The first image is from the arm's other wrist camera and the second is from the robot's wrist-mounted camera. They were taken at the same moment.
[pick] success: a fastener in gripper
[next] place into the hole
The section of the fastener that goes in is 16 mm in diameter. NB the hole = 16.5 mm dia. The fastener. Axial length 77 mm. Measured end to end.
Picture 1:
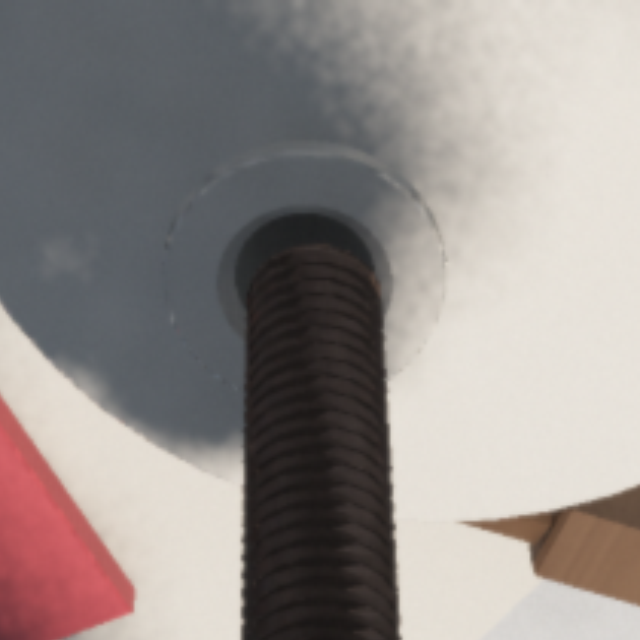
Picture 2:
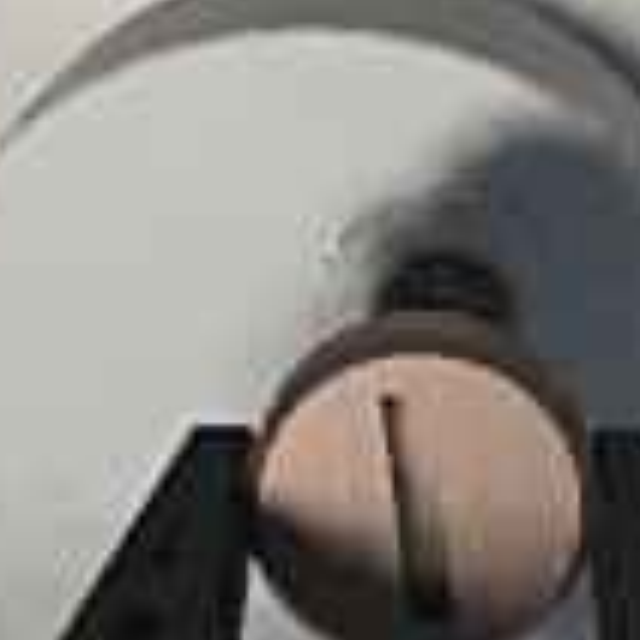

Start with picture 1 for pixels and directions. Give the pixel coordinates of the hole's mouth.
(304, 286)
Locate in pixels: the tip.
(313, 296)
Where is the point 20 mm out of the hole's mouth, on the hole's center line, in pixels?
(304, 382)
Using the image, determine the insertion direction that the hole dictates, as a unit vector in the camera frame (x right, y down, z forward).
[-0.01, -0.69, 0.72]
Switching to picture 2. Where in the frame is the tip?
(437, 326)
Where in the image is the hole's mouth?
(446, 320)
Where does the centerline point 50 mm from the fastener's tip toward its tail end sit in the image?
(427, 428)
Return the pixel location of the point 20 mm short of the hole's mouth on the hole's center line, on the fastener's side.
(445, 381)
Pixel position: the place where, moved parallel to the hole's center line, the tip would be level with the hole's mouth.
(437, 320)
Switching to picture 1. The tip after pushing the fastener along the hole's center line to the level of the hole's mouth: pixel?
(313, 286)
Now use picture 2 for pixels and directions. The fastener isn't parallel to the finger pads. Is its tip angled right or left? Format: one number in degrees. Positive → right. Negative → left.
+1
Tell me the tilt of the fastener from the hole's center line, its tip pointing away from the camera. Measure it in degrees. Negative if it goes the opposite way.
+10
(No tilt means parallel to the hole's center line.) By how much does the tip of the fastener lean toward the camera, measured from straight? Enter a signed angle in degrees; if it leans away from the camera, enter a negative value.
-10°
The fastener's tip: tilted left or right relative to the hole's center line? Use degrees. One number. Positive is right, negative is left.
+1
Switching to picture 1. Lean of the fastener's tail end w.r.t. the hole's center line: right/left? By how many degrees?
Right, 1 deg
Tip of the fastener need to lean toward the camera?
No
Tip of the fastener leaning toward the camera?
Yes
